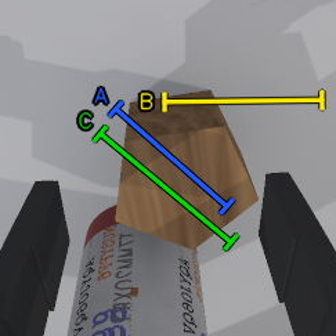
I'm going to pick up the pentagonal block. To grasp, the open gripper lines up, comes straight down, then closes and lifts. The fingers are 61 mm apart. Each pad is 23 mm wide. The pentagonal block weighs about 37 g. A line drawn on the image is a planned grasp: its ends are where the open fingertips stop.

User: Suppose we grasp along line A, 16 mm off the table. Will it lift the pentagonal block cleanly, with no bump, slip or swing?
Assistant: Yes
